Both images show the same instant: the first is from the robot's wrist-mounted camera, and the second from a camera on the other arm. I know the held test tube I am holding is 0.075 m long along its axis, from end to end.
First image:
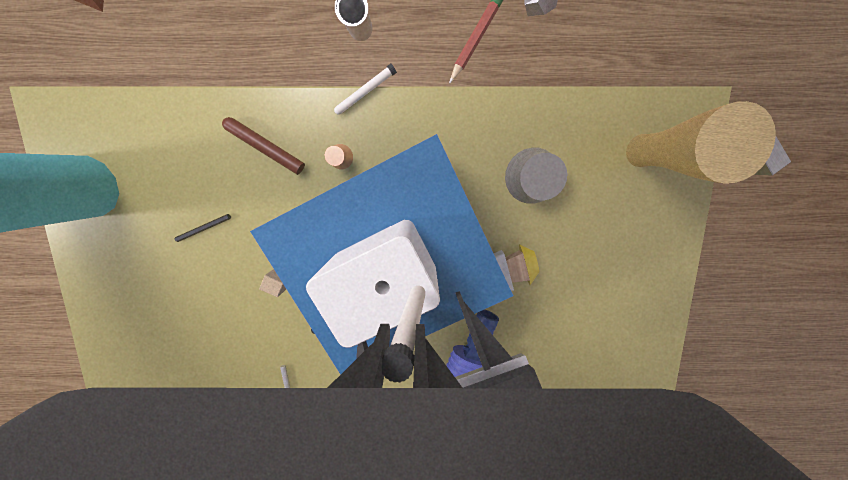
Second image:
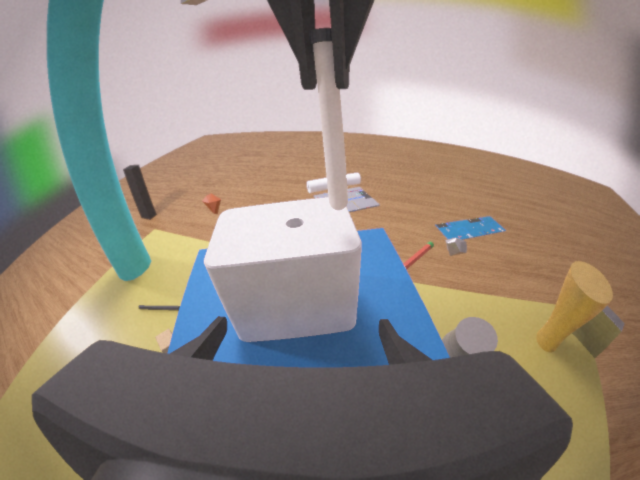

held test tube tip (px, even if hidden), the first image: [418, 290]
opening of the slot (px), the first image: [382, 287]
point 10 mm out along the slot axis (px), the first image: [380, 294]
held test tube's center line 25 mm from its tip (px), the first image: [413, 307]
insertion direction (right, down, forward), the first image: [0.00, -0.20, 0.98]
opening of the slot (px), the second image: [294, 222]
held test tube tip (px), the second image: [339, 209]
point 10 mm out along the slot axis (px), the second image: [292, 204]
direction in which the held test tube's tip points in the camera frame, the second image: [0.10, 0.86, 0.51]
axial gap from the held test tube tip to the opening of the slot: 9.3 mm
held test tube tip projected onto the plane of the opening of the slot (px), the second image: [339, 227]
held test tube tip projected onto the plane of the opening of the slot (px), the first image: [418, 284]

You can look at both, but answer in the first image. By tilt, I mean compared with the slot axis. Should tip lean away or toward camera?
toward

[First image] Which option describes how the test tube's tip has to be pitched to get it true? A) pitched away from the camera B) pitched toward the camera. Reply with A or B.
B

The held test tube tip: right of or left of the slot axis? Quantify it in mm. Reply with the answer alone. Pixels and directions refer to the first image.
20.7 mm right

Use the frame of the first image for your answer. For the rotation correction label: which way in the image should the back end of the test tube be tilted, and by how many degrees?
Right, 5°

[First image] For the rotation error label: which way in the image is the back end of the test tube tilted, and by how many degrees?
Left, 5°

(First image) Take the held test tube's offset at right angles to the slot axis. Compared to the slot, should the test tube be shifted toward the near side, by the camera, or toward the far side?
Toward the far side, 5.9 mm.
